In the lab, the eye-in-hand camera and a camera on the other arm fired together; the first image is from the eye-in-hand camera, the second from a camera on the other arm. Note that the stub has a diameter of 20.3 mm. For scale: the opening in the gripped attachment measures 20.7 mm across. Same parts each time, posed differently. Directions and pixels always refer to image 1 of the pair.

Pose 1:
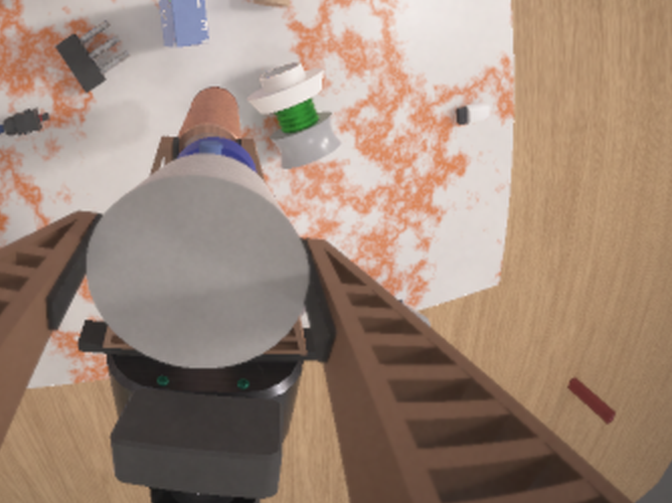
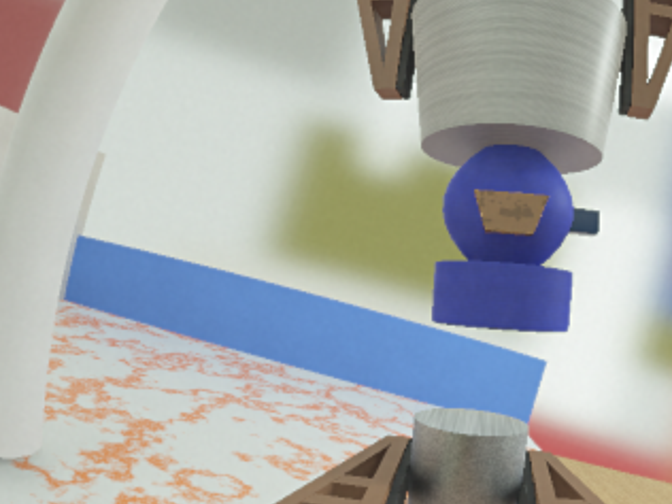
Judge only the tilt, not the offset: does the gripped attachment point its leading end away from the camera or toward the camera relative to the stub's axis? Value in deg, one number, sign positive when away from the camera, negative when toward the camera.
-1

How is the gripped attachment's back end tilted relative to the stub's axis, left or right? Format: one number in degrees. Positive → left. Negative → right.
2
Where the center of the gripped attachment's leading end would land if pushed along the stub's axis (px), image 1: [215, 161]

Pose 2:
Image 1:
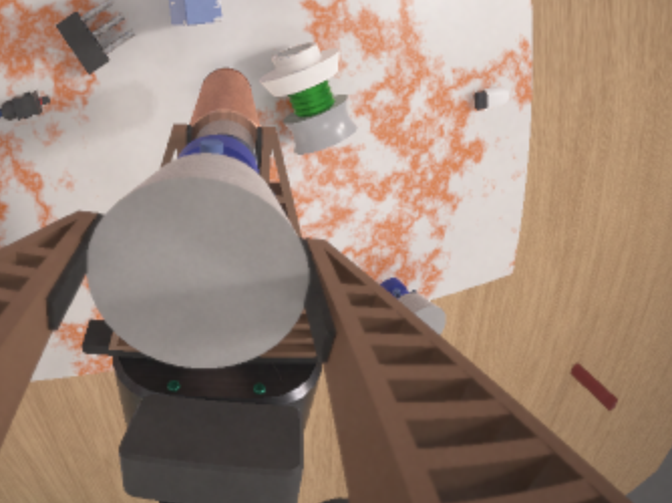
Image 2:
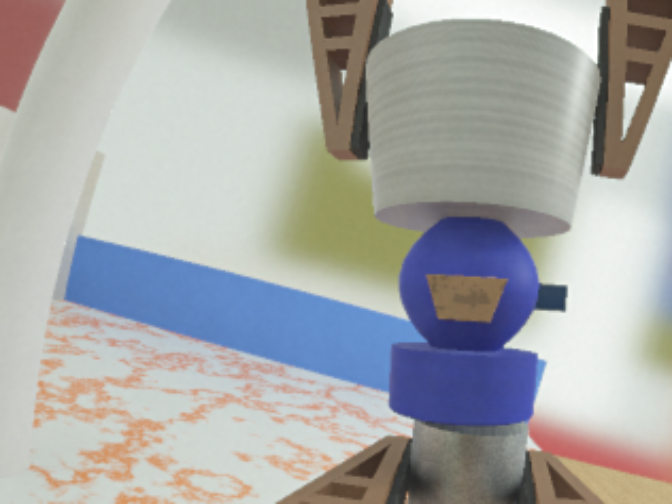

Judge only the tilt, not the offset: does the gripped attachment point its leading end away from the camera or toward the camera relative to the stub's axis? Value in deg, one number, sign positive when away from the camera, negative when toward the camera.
0

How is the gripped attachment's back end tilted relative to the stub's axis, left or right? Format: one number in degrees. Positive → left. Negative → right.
2
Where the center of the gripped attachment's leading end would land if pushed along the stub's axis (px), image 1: [216, 173]

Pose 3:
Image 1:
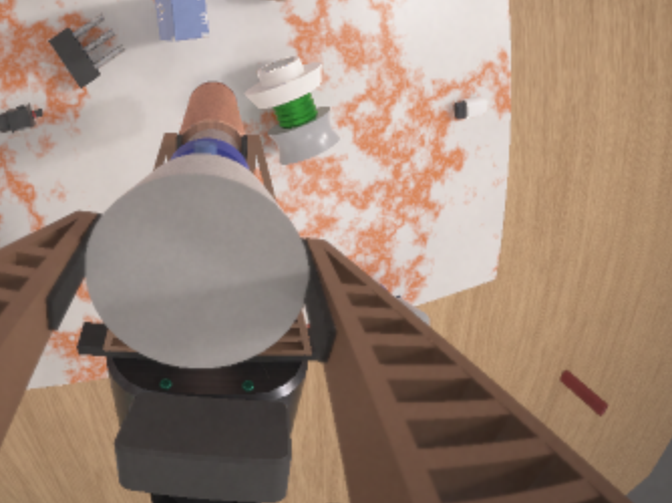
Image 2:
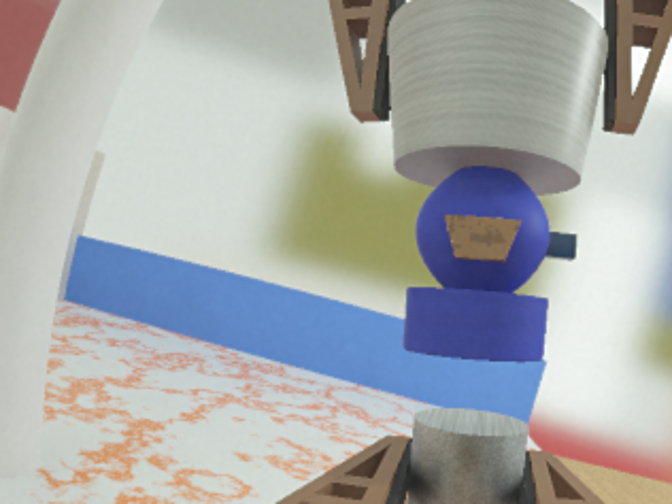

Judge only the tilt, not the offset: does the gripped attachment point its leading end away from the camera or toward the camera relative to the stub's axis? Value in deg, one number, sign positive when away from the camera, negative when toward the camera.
0

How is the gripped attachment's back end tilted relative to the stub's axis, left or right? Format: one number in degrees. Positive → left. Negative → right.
1
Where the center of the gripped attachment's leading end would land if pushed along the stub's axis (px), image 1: [208, 167]
